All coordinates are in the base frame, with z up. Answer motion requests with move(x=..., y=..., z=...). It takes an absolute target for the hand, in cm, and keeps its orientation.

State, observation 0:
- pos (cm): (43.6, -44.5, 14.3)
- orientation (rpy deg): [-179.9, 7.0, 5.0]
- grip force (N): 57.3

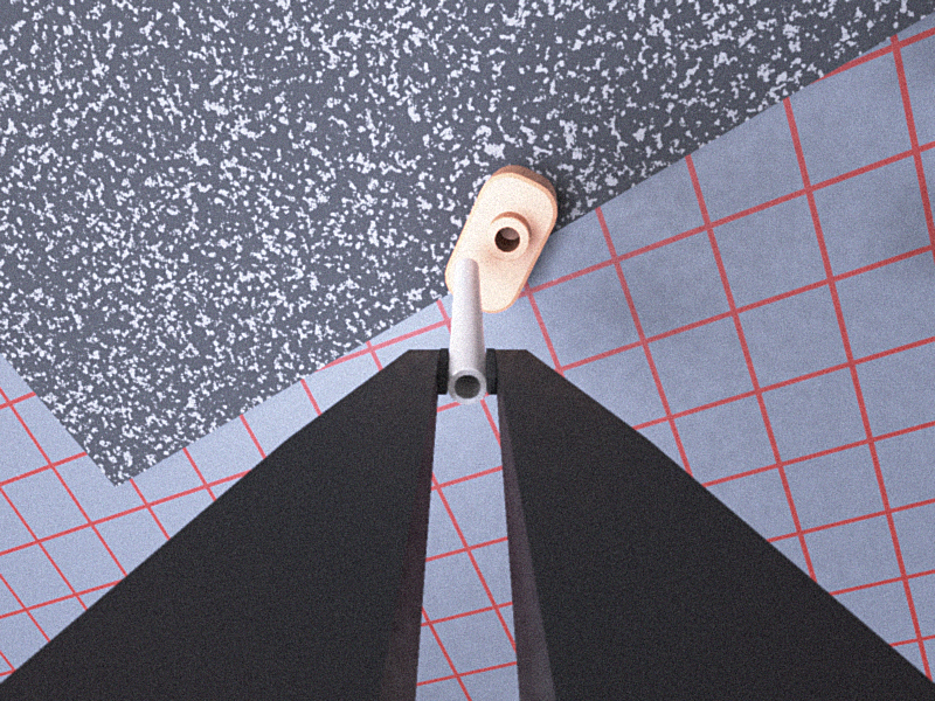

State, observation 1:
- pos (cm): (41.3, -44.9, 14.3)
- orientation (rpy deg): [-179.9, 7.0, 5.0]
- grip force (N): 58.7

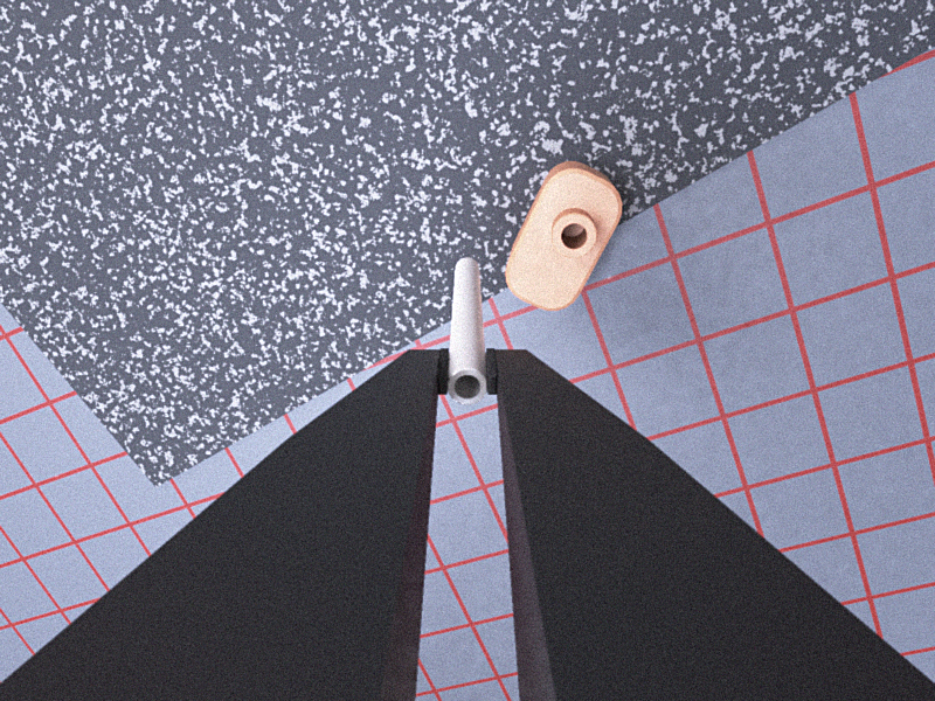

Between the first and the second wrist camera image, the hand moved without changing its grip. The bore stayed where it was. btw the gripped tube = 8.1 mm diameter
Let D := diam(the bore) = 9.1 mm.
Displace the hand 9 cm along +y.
move(x=41.3, y=-35.9, z=14.3)

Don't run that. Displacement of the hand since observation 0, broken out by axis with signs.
(-2.3, -0.4, 0.0)
